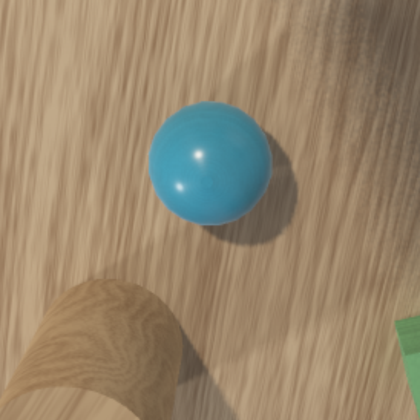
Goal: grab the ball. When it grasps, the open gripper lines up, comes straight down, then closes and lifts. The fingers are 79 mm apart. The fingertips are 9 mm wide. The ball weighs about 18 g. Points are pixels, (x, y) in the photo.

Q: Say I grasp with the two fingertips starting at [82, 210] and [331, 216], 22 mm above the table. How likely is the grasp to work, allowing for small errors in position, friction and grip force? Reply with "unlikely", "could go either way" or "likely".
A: could go either way
